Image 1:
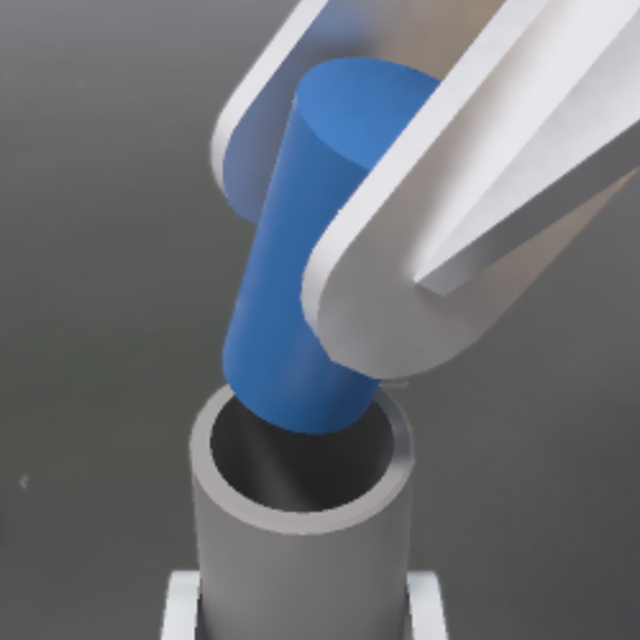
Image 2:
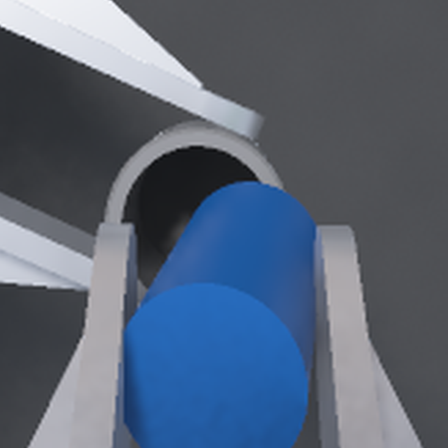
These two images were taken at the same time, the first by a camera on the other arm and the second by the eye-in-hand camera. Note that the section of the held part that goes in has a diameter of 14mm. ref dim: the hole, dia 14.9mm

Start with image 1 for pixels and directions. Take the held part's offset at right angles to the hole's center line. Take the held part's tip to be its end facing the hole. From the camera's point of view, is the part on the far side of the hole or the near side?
The far side

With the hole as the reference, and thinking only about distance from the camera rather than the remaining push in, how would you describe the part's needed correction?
Closer to the camera

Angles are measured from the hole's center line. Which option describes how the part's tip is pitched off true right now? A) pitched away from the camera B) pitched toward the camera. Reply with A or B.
A

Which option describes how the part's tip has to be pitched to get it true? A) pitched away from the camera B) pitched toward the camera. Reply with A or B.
B

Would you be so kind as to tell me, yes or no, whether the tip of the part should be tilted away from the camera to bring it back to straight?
No

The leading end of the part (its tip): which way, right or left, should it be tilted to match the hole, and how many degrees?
Right, 16°

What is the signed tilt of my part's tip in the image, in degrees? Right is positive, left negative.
-16°
